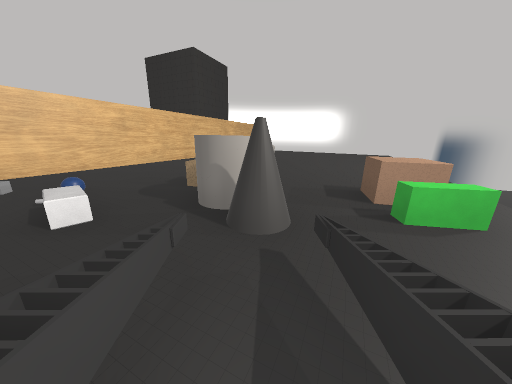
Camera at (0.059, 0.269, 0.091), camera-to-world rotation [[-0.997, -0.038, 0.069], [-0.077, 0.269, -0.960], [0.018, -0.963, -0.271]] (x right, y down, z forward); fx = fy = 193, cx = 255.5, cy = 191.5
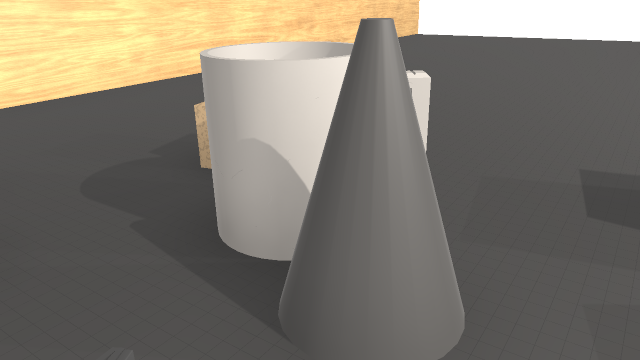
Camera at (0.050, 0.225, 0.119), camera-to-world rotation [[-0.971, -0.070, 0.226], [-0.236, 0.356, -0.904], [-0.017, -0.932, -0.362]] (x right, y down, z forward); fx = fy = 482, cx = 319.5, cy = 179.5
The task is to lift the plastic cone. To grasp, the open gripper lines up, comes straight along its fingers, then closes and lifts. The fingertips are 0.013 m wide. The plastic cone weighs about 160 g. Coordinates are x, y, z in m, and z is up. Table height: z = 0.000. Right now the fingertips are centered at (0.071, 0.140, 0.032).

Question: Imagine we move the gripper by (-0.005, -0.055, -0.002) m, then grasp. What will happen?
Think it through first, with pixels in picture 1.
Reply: Open fingertips: (215, 200) and (308, 201)
Their height above the table: 0.030 m
Way in: clear.
The fingers overlap it by 0.007 m from their tips.
They meet a corner or a slope.
That's too steep for friction to hold.
Answer: It slips out as the fingers close.

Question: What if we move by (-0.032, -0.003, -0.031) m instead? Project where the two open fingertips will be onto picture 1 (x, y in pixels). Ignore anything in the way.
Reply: (231, 259) and (351, 259)

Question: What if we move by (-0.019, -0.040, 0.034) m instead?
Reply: (224, 167) and (330, 168)
